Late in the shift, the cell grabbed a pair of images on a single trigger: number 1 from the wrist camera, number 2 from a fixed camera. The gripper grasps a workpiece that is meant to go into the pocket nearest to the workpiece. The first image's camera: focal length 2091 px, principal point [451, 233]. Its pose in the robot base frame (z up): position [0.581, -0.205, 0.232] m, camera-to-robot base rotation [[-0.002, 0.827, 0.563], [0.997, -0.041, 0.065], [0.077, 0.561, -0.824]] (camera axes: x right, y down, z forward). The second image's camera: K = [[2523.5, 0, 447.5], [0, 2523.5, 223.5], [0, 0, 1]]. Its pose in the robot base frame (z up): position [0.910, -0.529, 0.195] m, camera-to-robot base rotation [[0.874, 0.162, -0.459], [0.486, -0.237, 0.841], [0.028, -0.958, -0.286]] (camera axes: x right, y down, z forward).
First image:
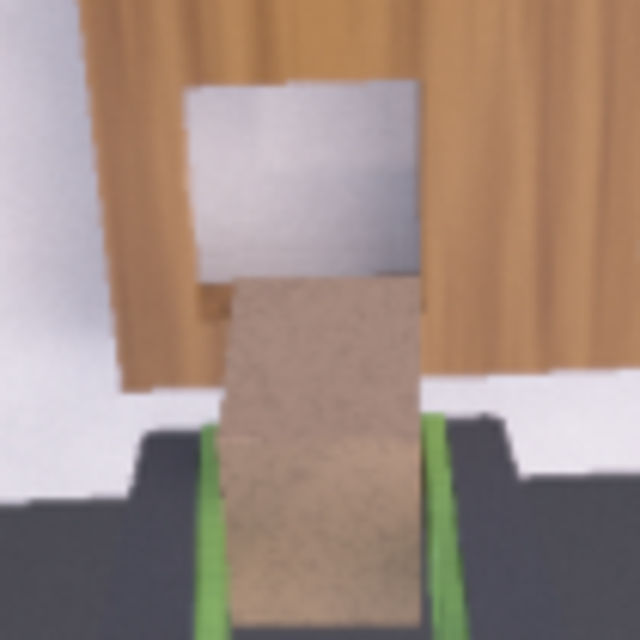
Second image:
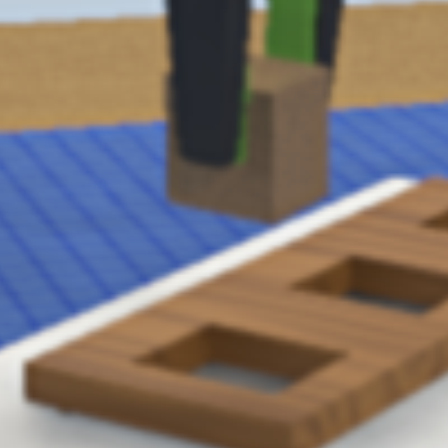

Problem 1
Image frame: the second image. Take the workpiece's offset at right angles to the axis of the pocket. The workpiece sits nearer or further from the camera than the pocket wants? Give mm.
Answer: Further, 1.4 mm.

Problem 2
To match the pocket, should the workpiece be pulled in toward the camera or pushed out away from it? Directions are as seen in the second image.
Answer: Pulled in

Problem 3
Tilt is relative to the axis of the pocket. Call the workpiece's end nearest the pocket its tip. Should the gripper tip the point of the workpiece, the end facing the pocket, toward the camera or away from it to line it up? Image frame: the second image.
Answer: Toward the camera

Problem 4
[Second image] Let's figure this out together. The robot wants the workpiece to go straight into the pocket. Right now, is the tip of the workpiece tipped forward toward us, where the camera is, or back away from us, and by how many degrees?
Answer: Back away from us, 4 degrees.
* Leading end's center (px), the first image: [331, 366]
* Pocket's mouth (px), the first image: [306, 205]
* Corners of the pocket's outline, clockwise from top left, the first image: [179, 88], [422, 79], [423, 312], [198, 322]
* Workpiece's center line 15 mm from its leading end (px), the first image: [325, 480]
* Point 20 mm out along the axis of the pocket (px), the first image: [310, 325]
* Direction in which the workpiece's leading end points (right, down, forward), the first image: [-0.01, -0.58, 0.82]
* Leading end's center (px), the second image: [248, 199]
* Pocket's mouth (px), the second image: [241, 357]
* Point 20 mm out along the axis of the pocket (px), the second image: [241, 240]
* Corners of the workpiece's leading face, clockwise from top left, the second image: [167, 203], [223, 174], [328, 196], [274, 226]
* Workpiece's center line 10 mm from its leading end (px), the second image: [247, 140]
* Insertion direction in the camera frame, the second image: [-0.03, 0.96, 0.29]
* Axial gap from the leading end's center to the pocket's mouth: 26.3 mm
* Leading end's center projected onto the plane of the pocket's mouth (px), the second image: [247, 354]
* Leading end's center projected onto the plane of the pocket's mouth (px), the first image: [323, 204]
